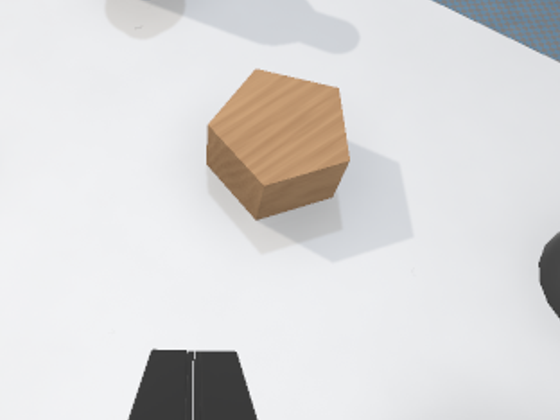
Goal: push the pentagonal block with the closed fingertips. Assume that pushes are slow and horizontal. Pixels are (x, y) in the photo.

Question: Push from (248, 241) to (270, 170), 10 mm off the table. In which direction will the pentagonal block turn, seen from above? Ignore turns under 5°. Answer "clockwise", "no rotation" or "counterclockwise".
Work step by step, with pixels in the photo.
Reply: In the photo, it goes mostly up.
The center of mass is at (277, 144). Projected to the push's height, it's at (275, 153).
The push's line passes through the center of mass.
Pushing up, through the center of mass, slides it with almost no turn.
Answer: no rotation
